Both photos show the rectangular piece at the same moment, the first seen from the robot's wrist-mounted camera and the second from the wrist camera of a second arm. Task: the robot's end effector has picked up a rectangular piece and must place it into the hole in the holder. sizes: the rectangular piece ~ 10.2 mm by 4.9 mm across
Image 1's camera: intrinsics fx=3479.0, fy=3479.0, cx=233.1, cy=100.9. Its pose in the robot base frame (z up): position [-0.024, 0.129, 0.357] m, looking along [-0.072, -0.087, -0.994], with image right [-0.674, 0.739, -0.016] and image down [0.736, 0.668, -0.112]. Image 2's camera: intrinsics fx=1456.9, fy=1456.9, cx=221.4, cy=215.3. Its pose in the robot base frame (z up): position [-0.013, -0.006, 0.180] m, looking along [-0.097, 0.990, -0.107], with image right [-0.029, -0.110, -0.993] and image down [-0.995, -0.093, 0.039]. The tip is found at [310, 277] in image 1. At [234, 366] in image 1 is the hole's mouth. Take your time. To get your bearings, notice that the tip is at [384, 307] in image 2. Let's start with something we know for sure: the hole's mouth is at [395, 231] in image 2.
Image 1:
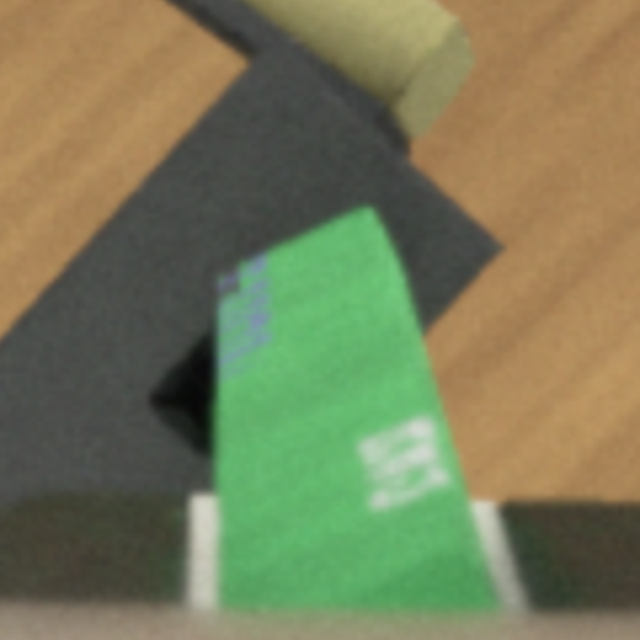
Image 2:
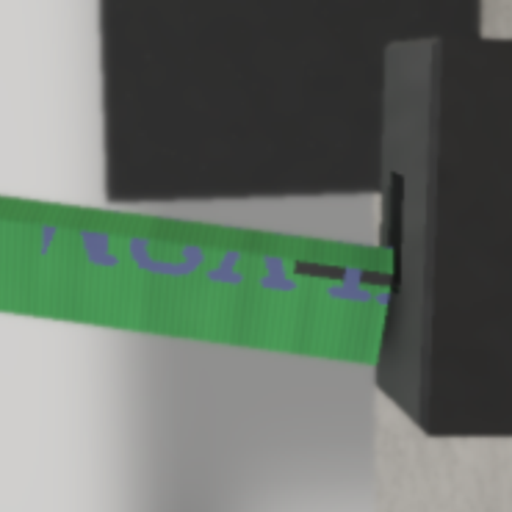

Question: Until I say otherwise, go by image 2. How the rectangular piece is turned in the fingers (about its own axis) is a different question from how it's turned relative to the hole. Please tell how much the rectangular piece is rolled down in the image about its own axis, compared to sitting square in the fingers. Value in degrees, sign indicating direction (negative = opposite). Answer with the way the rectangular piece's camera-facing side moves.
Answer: -27

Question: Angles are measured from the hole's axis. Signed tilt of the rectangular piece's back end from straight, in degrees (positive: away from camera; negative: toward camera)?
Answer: +9°

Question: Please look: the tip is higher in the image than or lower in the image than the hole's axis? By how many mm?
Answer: Lower, 7 mm

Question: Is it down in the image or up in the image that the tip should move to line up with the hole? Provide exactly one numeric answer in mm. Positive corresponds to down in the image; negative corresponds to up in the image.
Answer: -7

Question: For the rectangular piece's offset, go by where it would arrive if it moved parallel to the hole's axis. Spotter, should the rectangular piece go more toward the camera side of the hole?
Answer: Yes

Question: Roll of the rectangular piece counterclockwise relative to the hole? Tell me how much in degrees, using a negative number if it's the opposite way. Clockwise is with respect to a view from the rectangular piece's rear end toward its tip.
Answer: -22
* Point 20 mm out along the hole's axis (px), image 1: [217, 367]
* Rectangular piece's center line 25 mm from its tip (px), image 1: [321, 359]
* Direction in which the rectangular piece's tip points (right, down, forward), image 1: [0.00, -0.12, 0.99]
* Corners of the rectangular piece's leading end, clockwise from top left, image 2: [393, 245], [393, 271], [375, 368], [376, 340]
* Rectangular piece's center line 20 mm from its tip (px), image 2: [165, 276]
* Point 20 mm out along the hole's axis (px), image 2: [173, 229]
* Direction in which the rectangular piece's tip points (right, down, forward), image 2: [0.99, 0.14, -0.05]
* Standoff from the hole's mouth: 1 mm
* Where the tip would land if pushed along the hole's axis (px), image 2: [393, 307]
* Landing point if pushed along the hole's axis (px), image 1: [310, 278]

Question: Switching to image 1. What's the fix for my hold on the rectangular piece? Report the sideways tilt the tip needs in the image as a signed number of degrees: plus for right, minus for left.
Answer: 3°

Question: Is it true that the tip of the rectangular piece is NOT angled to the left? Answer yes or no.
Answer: no

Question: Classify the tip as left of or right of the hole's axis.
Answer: Right

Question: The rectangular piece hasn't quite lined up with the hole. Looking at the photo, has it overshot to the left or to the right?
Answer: It has overshot to the right.
